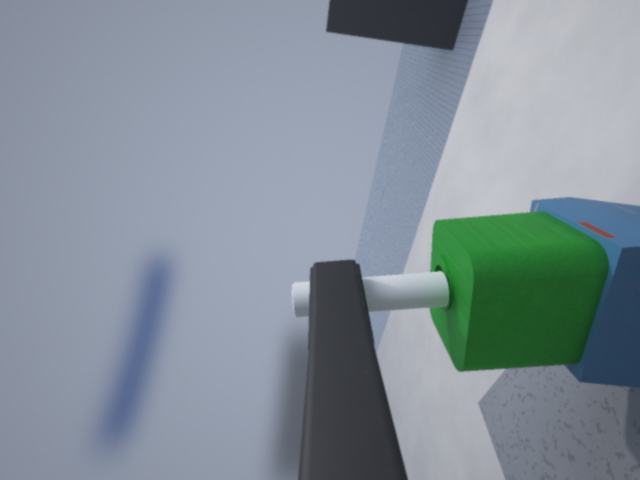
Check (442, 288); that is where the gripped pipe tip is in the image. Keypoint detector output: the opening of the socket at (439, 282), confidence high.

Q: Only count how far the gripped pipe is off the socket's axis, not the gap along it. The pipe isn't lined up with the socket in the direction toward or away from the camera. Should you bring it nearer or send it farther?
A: Farther

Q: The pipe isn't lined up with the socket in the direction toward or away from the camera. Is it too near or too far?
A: Too near

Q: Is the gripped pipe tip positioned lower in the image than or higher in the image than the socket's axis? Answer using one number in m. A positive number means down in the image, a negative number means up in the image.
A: +0.0030

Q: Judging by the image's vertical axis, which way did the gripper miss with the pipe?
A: Down
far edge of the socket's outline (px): (434, 282)
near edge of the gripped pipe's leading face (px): (448, 288)
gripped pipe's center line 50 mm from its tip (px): (327, 297)
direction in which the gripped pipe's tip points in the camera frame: [1.00, -0.08, -0.04]
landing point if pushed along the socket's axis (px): (445, 288)
